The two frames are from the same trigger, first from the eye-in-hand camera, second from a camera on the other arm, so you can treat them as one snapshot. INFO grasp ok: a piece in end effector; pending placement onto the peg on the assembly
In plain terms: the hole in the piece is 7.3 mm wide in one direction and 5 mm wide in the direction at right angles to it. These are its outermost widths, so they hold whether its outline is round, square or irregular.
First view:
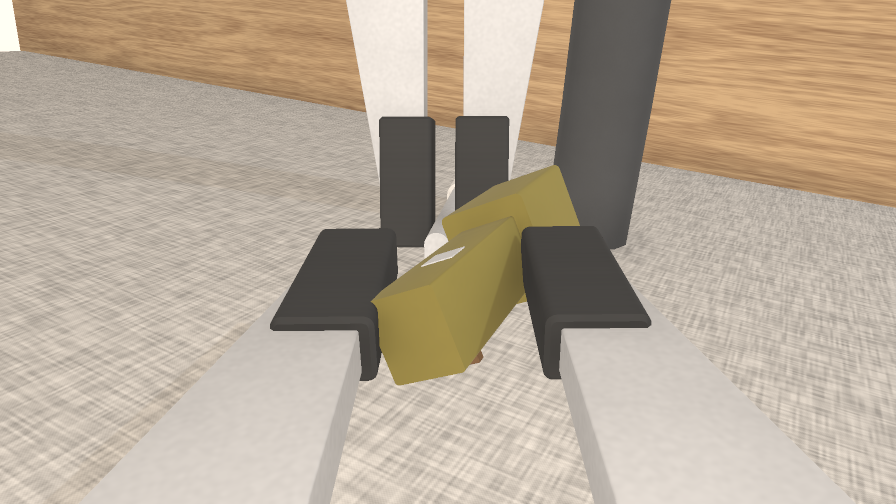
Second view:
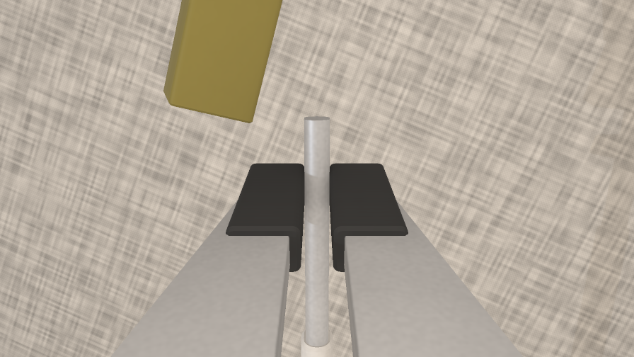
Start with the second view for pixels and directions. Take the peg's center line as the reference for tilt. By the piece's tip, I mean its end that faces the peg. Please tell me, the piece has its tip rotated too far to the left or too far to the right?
Too far to the left.

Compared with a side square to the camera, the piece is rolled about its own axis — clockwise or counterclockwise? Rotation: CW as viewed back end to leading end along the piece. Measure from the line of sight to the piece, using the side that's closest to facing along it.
Counterclockwise
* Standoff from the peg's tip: 2.5 mm

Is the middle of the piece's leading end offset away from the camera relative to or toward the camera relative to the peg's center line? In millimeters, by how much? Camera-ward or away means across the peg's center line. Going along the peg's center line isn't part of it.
Toward, 5.1 mm

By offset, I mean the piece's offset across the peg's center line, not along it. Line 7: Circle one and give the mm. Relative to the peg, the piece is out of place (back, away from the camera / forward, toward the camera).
Forward, toward the camera, 5.1 mm

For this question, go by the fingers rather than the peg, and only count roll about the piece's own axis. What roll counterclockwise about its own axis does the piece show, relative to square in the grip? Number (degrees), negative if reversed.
+22
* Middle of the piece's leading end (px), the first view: (538, 216)
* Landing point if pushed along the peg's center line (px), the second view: (206, 123)

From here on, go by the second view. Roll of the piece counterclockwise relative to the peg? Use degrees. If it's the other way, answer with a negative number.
+22
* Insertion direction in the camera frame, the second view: [0.00, 0.97, 0.24]
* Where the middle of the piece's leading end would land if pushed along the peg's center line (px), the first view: (538, 212)
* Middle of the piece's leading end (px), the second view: (205, 107)
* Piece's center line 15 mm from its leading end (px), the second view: (227, 11)

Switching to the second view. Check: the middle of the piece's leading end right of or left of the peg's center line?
Left

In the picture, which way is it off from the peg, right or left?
left
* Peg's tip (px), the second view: (317, 118)
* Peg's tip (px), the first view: (436, 251)
